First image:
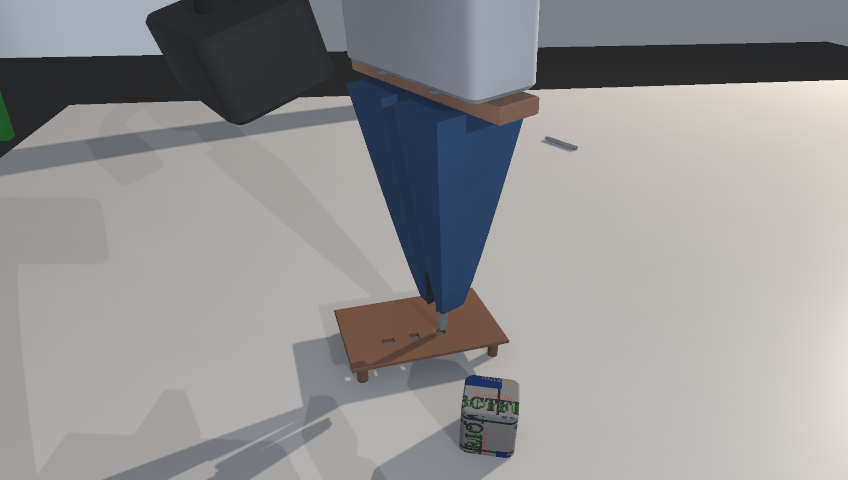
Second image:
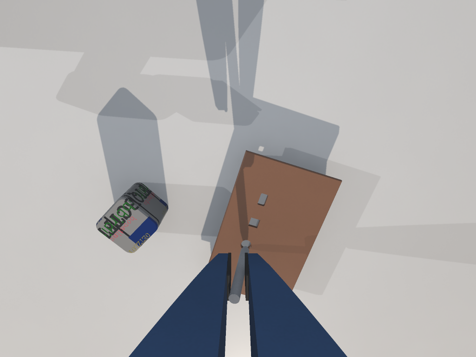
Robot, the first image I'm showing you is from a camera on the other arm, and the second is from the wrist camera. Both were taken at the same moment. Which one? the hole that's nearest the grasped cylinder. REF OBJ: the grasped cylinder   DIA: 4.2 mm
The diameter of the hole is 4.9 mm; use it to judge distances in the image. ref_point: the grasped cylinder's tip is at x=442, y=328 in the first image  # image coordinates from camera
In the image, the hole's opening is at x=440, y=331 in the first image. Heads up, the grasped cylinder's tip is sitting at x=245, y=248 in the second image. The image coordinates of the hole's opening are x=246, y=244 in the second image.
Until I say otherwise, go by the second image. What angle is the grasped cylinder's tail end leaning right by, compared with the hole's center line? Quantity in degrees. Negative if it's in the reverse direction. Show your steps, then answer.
Tip at x=245, y=248
30 mm back along its center line: x=236, y=286
If it were straight, that would be at x=247, y=289
The difference has a component of 10.3 px left
At about 2.52 px/mm, that's 10.3 / 2.52 = 4.1 mm
Its tail end leans asin(4.1 / 30) = 8° that way, so its tip points right
So: -8
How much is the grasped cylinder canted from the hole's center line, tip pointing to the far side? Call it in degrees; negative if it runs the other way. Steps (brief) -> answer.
If it were straight, the grasped cylinder would be seen about 32° from end-on
It's seen about 30° from end-on
Its tail end leans 32 - 30 = 2° to the near side, so its tip points to the far side
So: +2
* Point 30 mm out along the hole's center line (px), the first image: x=441, y=278
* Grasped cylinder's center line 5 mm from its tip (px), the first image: x=442, y=320
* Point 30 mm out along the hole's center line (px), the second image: x=248, y=284
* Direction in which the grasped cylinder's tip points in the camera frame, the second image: [0.14, -0.27, 0.95]
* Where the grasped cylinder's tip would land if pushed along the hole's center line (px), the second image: x=245, y=246
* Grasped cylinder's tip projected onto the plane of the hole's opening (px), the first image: x=441, y=331
